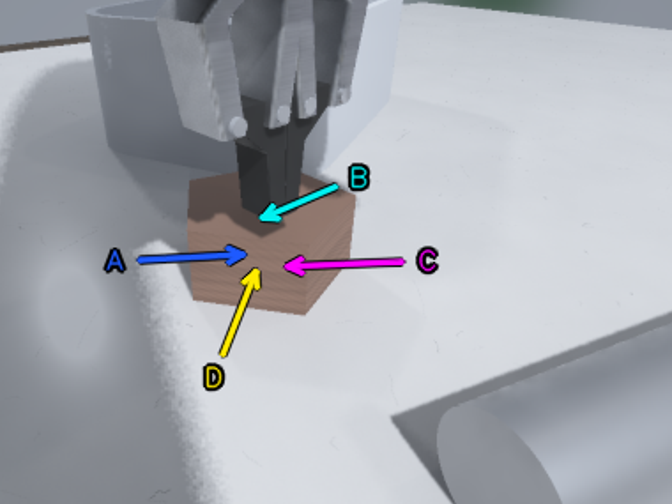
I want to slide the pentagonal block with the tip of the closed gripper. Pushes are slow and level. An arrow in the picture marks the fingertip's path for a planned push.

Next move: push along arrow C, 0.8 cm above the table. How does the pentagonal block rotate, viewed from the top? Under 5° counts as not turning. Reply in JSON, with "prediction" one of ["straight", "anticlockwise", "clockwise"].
{"prediction": "clockwise"}

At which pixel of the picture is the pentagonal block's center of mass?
(264, 233)

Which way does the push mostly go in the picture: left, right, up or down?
left
